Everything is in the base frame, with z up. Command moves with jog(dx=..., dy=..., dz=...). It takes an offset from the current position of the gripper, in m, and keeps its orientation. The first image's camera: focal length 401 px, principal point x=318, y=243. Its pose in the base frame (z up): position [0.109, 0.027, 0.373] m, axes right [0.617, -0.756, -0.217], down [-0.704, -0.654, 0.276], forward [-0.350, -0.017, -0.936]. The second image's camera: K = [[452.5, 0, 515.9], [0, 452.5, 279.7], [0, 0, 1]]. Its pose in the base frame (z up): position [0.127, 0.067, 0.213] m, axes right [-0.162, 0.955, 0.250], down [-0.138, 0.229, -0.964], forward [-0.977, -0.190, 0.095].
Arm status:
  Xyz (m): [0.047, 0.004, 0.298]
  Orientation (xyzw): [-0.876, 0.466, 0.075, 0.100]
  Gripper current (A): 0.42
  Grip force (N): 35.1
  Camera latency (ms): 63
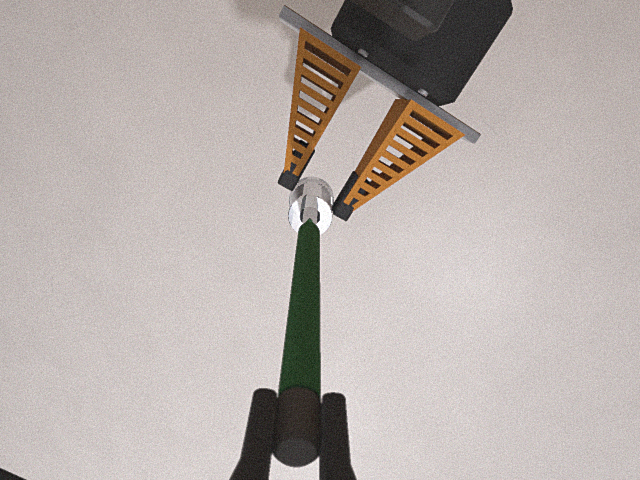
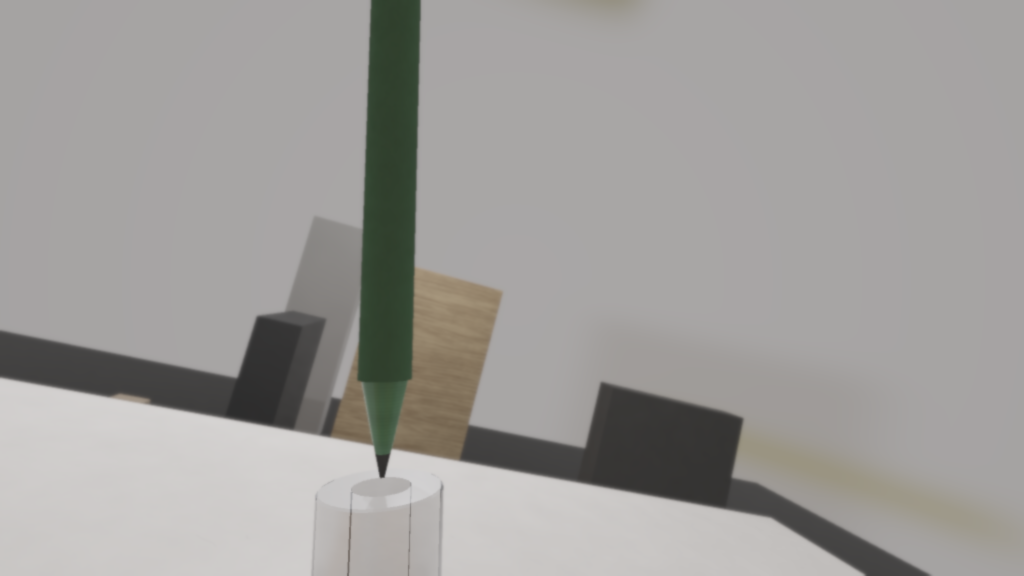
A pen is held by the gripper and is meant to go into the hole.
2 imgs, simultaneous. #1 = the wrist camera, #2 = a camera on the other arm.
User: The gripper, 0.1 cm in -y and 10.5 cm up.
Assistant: jog(dx=0.000, dy=-0.001, dz=0.105)
